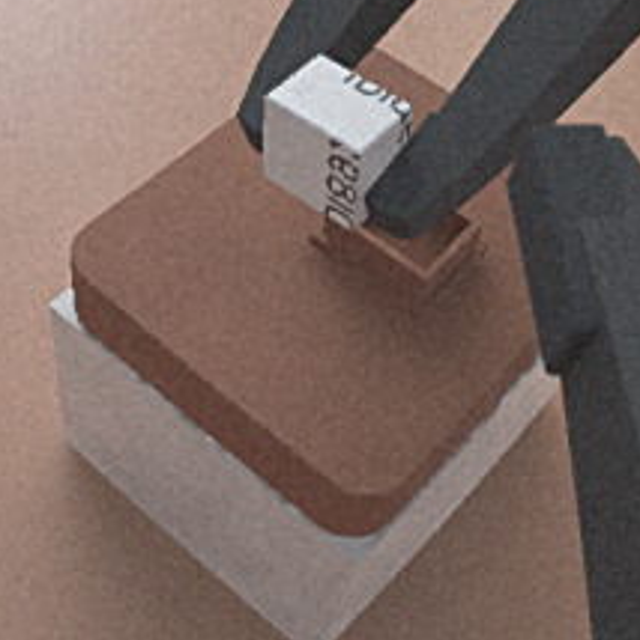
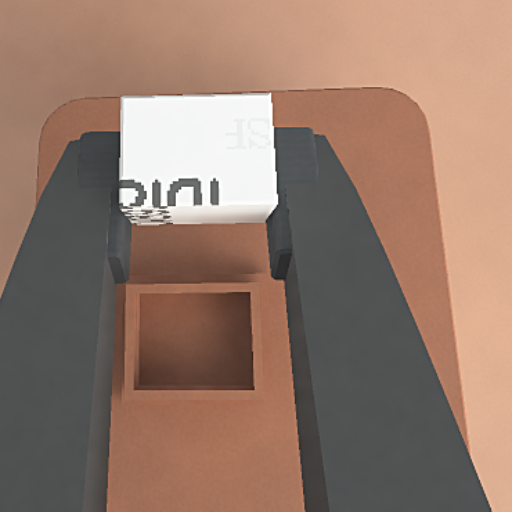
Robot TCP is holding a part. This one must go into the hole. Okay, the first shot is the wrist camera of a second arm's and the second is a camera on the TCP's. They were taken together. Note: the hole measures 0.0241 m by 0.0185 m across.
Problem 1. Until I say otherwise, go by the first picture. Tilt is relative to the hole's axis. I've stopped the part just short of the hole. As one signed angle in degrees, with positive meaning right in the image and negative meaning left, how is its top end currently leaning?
-4°

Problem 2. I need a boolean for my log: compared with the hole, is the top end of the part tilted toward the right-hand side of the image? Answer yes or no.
no

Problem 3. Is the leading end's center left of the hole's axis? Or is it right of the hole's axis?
Left

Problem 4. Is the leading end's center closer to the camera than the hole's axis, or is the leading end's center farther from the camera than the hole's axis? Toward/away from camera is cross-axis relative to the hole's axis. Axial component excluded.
Closer

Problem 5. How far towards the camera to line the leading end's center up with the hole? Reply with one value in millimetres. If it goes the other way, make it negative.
-22.8

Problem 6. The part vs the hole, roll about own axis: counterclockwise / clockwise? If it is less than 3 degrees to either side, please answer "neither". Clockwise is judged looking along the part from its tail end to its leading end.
neither

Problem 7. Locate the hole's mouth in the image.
[406, 216]

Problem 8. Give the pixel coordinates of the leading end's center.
[332, 181]

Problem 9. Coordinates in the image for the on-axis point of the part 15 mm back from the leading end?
[337, 124]

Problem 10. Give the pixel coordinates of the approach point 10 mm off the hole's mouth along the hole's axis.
[414, 186]

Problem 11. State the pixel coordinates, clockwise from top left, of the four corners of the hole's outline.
[338, 210], [388, 166], [472, 222], [424, 270]

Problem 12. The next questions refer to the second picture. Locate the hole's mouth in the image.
[192, 340]

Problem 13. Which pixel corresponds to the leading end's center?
[197, 177]

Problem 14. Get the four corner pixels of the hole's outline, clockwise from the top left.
[134, 293], [250, 291], [254, 389], [133, 390]

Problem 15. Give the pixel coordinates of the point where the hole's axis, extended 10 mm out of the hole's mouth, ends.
[188, 344]

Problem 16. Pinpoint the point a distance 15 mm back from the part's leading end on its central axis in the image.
[197, 157]

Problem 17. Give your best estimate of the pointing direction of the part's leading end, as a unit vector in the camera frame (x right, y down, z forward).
[0.02, 0.31, 0.95]

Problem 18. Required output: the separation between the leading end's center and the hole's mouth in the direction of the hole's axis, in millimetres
31.5

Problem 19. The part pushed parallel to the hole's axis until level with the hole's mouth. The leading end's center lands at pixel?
[207, 202]

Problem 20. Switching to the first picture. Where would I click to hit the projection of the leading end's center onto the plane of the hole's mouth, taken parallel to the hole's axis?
[313, 280]

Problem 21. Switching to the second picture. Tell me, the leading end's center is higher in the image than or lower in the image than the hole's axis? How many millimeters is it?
27.9 mm higher

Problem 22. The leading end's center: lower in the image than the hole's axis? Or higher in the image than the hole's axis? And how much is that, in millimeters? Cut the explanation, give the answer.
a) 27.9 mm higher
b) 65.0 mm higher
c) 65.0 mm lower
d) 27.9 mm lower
a
